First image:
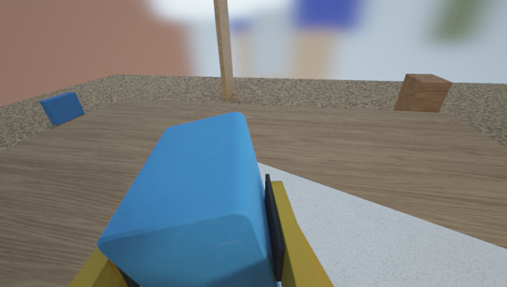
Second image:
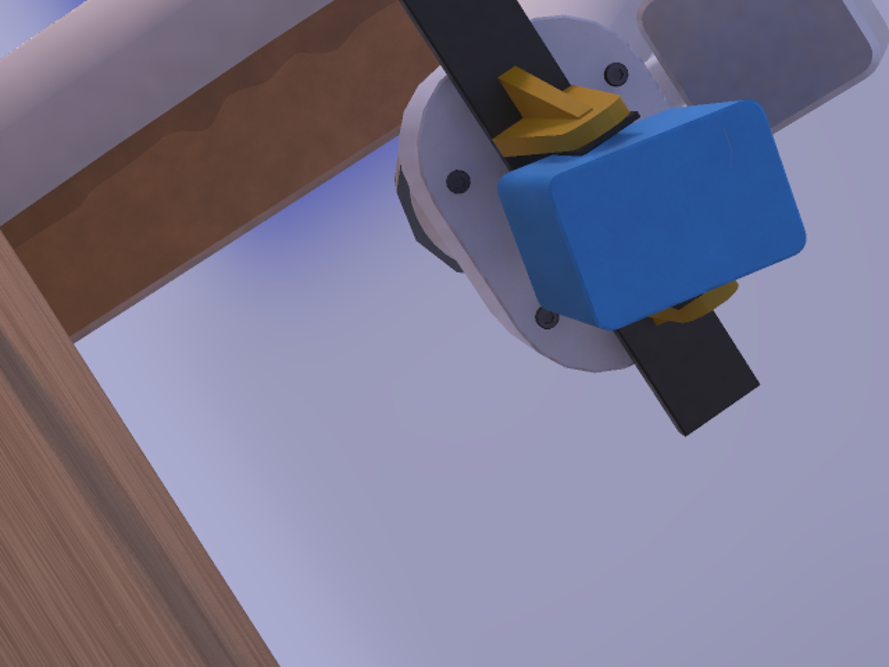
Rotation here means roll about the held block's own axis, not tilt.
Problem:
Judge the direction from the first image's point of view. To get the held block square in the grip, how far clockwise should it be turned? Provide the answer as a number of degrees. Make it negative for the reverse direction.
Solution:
12.8
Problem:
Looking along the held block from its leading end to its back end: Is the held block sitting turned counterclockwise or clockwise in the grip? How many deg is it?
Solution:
Clockwise, 12.8°
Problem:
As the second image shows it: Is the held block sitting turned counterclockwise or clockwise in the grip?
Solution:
Clockwise
